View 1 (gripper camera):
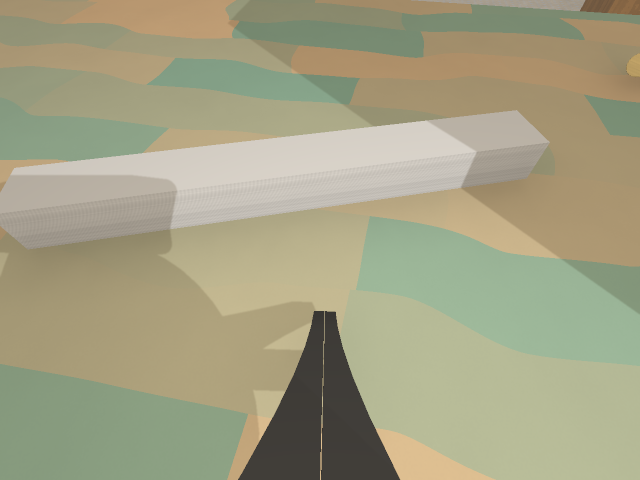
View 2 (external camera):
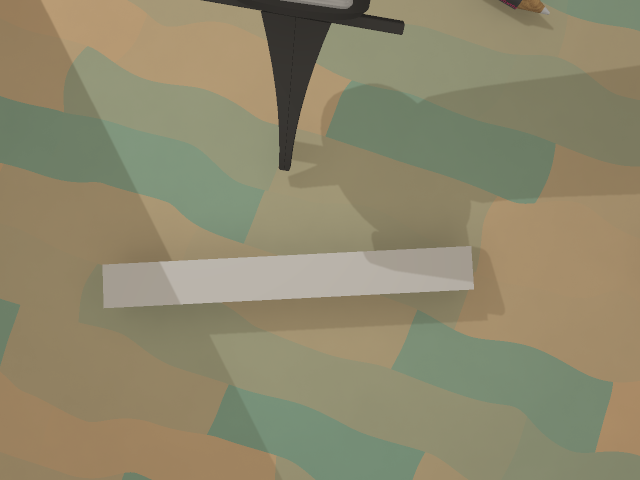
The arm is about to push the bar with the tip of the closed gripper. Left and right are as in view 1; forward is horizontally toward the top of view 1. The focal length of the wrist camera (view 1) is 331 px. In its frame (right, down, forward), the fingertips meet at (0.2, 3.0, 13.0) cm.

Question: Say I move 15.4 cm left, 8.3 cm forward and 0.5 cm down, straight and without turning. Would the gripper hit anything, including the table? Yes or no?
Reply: Yes
